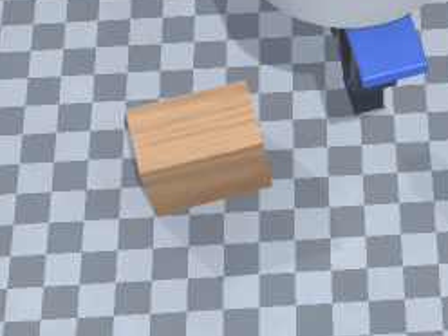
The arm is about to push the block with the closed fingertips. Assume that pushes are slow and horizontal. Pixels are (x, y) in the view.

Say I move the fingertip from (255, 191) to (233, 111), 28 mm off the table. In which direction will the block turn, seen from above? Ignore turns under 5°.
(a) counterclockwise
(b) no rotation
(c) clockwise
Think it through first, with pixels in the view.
In the view, it goes mostly up.
The center of mass is at (200, 148). Projected to the push's height, it's at (196, 137).
The push's line passes right of the center of mass.
Pushing up, right of the center of mass, turns it counterclockwise.
Answer: a
